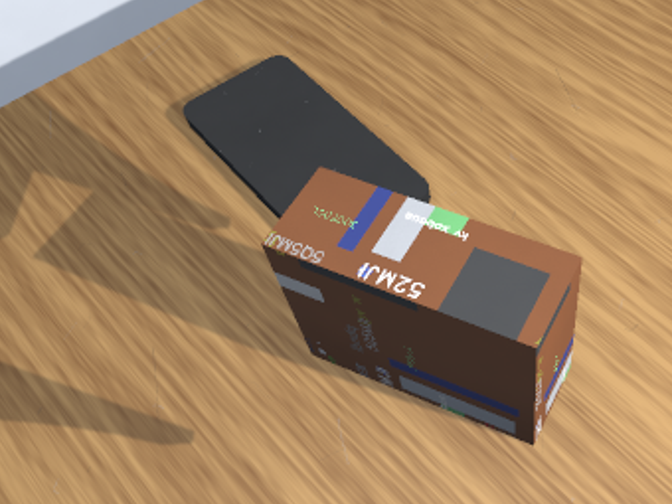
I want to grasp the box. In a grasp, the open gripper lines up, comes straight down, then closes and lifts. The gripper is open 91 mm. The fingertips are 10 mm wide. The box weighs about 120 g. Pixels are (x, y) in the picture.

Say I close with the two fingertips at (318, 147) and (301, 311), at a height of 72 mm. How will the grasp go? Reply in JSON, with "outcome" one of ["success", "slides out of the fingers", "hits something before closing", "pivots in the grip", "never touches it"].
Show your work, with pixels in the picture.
Way in: clear.
The fingers overlap it by 17 mm from their tips.
They meet a corner or a slope.
That's too steep for friction to hold.
Answer: {"outcome": "slides out of the fingers"}
